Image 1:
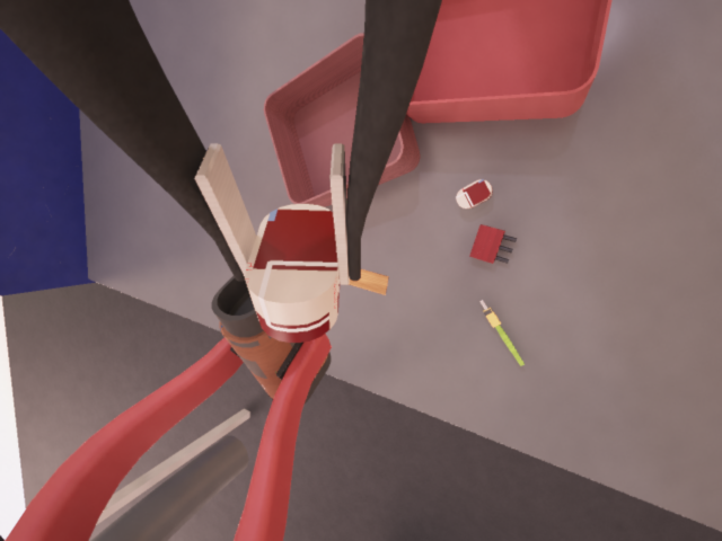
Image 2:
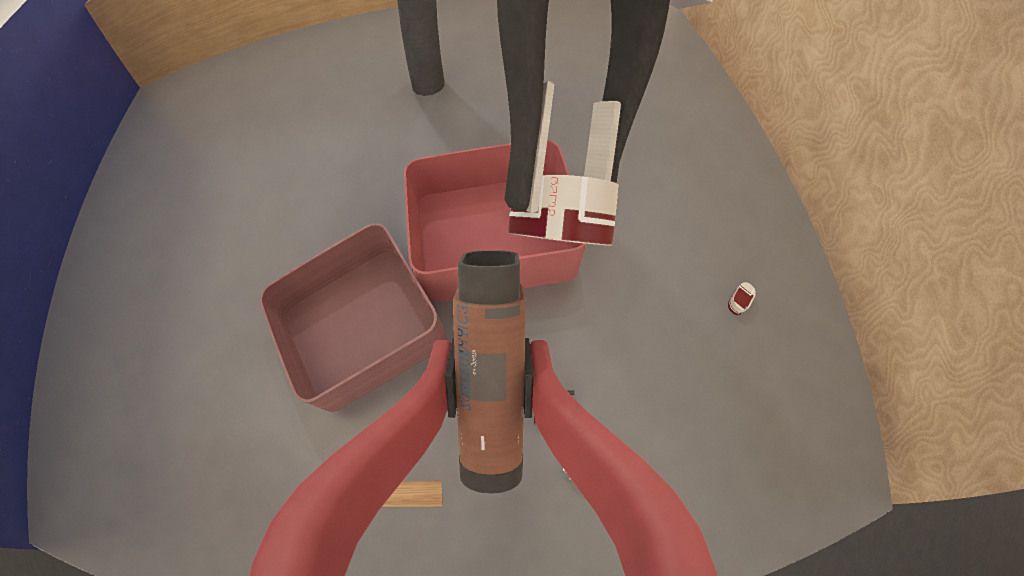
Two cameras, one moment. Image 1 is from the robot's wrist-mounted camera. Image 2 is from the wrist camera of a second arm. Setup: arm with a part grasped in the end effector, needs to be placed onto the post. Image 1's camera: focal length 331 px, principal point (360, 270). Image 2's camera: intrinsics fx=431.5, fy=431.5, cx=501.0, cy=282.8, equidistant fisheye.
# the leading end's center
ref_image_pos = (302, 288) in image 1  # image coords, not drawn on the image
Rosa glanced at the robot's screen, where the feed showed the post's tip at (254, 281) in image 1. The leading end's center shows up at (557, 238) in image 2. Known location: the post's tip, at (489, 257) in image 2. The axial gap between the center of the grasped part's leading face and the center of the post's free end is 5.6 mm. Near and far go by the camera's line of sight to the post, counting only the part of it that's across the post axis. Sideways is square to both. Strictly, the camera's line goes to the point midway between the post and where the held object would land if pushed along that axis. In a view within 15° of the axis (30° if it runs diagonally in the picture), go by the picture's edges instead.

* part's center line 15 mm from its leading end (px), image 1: (297, 252)
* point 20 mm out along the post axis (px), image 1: (232, 236)
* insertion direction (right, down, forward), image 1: [0.08, 0.66, 0.75]
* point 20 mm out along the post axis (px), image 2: (489, 190)
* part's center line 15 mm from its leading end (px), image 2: (562, 189)
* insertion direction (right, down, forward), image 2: [0.00, 0.98, 0.21]
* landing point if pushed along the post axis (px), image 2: (557, 257)
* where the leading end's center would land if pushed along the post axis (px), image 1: (306, 299)
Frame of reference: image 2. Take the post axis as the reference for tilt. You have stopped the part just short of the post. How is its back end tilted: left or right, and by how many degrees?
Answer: Right, 5°
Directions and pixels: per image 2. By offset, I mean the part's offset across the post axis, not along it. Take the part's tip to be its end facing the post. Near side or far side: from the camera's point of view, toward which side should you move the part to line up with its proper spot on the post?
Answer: Near side
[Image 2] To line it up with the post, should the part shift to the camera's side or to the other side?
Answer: the camera's side
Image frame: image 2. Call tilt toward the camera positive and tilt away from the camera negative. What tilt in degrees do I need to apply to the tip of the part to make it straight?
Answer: -5°
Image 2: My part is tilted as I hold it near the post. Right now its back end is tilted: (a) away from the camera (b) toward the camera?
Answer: a
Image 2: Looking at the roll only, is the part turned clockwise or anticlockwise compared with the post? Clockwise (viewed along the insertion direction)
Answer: anticlockwise
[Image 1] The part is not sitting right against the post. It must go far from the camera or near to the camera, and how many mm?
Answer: Far from the camera, by 16.0 mm.
